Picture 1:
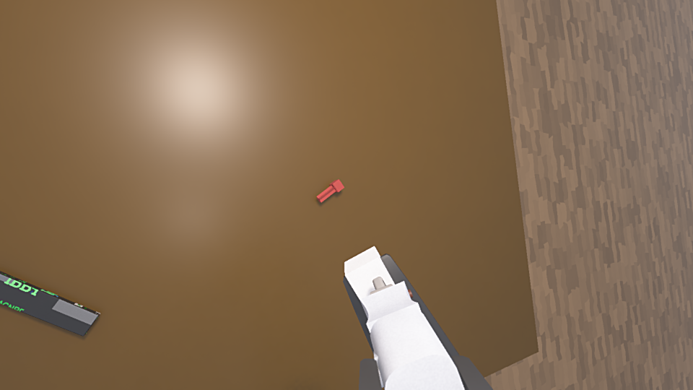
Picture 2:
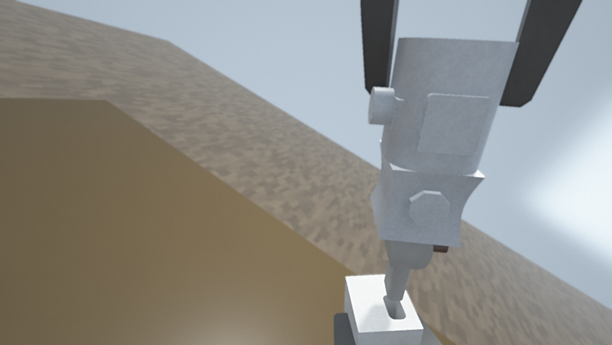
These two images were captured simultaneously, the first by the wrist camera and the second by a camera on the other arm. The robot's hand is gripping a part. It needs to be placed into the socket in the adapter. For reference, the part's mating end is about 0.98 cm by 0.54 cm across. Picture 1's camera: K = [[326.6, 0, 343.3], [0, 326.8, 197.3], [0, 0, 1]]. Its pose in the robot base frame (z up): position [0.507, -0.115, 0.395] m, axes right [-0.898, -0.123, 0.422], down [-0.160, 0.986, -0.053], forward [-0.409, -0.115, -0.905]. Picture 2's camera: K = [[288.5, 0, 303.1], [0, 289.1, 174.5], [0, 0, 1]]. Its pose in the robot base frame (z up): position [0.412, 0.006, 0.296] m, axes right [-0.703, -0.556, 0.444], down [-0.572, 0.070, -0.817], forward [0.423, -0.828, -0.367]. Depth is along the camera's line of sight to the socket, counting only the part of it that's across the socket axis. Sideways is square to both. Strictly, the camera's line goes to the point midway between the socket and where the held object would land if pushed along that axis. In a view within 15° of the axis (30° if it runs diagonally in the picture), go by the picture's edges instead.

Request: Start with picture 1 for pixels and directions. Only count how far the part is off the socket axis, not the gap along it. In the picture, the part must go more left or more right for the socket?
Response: More right

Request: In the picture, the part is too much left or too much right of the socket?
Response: Too much left

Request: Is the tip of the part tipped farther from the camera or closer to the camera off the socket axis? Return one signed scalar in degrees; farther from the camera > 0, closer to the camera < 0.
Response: +0.8

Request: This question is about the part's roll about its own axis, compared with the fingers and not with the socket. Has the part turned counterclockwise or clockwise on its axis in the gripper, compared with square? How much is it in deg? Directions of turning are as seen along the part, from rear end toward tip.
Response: Counterclockwise, 21.1 deg

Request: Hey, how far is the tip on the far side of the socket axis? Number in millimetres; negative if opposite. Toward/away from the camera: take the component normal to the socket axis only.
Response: -3

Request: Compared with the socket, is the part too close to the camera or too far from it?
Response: Too close

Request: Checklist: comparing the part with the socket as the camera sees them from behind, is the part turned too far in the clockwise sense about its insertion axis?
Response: Yes

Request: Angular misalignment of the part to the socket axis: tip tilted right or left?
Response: Left

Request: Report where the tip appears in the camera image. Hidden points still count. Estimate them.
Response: [379, 285]

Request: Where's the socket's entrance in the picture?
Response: [380, 285]

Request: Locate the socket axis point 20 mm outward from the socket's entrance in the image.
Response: [385, 303]

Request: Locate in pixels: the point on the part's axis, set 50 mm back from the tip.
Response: [402, 339]

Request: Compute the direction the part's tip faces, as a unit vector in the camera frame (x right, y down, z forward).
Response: [-0.08, -0.16, 0.98]

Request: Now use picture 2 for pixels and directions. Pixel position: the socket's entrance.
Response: [394, 306]

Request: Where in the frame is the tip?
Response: [392, 290]

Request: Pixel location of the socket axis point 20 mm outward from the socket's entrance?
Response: [400, 261]

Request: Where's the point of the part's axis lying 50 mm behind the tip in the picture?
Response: [425, 154]

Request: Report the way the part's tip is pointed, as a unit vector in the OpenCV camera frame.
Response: [-0.05, 0.91, 0.42]

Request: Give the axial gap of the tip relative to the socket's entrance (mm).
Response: 5 mm

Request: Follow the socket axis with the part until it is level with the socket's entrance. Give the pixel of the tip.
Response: [391, 300]

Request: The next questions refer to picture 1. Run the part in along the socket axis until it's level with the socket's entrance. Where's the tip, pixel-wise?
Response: [378, 281]

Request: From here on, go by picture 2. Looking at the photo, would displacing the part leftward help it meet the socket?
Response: No
